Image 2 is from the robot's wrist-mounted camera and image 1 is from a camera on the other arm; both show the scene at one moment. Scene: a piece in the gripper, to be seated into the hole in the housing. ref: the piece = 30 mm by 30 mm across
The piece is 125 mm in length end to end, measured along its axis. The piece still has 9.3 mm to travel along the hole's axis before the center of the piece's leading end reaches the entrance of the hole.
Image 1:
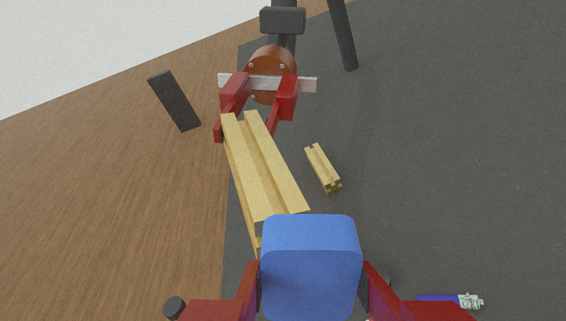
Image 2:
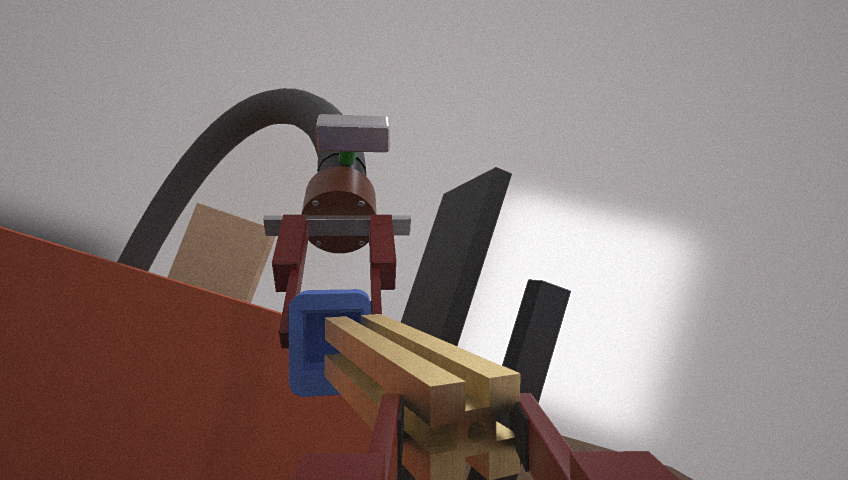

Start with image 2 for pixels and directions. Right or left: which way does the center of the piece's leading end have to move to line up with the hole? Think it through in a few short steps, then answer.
Tip at (353, 344), hole at (331, 341)
Gap along the axis ≈ 9.3 mm
Pushed straight in, it lands at (353, 340)
Its miss has a component of 21.8 px right
Scale that way ≈ 1.87 px/mm
Offset = 21.8 / 1.87 = 11.7 mm
=> left

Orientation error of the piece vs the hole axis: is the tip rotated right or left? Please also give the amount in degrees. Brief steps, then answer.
Tip at (353, 344)
50 mm back along its center line: (386, 367)
If it were straight, that would be at (351, 369)
The difference has a component of 35.3 px right
At about 2.37 px/mm, that's 35.3 / 2.37 = 14.9 mm
Its tail end leans asin(14.9 / 50) = 17° that way, so its tip points left
=> left, 17 degrees

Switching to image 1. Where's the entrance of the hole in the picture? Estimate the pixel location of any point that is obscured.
(305, 250)

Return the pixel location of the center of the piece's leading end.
(283, 236)

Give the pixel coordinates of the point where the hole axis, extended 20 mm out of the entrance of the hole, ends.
(304, 221)

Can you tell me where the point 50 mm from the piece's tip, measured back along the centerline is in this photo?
(261, 180)

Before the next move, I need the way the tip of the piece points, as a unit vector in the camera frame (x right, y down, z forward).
[0.30, 0.54, -0.79]

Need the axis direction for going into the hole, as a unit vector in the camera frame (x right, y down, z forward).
[0.00, 0.57, -0.82]

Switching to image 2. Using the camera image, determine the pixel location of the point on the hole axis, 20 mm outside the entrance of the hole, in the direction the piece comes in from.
(329, 350)

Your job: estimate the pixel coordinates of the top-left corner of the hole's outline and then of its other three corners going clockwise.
(302, 314), (360, 312), (360, 369), (302, 371)

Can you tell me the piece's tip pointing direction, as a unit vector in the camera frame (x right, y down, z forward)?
[-0.43, 0.00, 0.90]

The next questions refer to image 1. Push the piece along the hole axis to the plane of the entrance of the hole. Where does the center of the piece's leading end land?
(283, 250)
